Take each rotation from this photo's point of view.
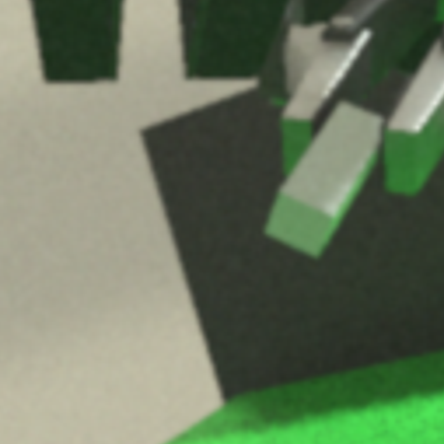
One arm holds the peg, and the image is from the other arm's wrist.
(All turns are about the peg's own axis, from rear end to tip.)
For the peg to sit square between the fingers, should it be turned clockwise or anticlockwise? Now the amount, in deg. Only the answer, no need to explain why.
20 deg anticlockwise
